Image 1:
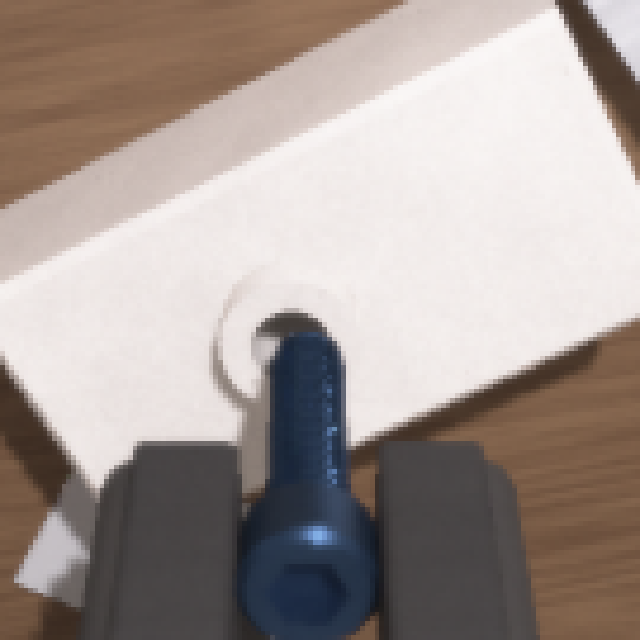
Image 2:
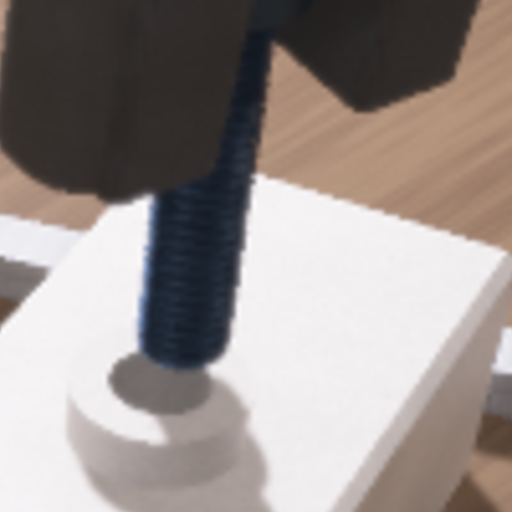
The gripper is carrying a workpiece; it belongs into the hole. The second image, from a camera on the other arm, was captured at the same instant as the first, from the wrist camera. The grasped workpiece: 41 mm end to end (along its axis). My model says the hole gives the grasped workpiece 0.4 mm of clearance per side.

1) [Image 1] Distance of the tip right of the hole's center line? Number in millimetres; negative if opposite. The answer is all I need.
1.8
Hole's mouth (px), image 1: (291, 347)
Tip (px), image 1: (308, 362)
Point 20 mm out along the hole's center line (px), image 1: (289, 442)
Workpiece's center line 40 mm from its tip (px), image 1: (308, 585)
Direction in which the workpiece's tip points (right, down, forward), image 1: [0.00, -0.48, 0.88]
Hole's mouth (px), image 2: (160, 381)
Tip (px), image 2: (182, 343)
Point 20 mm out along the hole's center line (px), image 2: (183, 186)
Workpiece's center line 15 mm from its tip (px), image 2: (200, 195)
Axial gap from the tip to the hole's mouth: 3.5 mm
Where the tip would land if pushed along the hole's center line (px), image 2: (178, 374)
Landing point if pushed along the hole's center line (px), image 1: (308, 347)
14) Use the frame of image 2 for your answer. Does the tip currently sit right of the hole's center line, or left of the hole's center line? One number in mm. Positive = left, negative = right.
-1.4
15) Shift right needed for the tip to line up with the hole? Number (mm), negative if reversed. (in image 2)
-1.4
